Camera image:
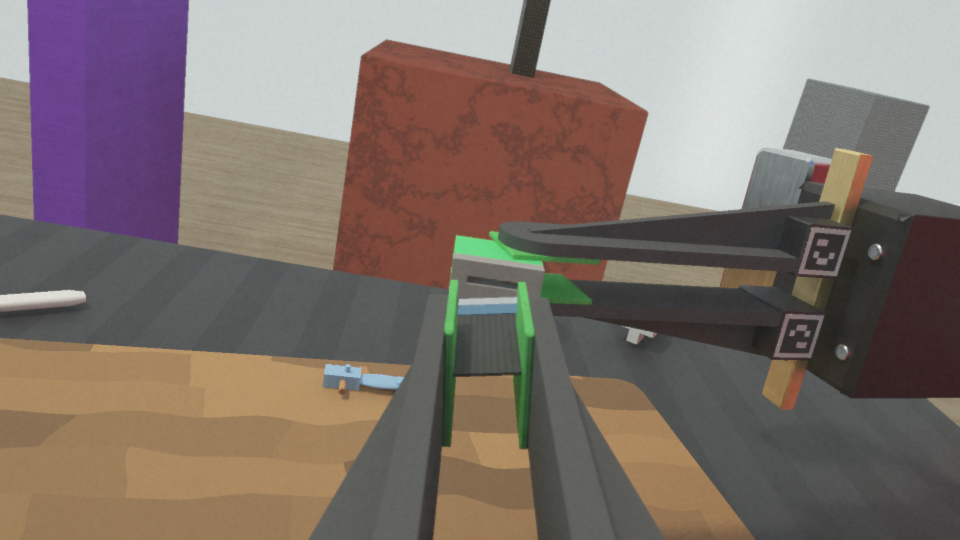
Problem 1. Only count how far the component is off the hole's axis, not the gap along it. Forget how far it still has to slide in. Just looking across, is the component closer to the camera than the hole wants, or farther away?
closer
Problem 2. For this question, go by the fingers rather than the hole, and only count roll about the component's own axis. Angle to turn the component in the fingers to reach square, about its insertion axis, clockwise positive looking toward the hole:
+4°
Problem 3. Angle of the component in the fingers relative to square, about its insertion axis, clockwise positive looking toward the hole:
-4°
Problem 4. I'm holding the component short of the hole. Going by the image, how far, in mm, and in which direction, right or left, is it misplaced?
1.5 mm, left
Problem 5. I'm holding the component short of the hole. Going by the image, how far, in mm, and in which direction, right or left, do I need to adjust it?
1.5 mm, right
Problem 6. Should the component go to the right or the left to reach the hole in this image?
The right
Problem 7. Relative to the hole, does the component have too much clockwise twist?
No.
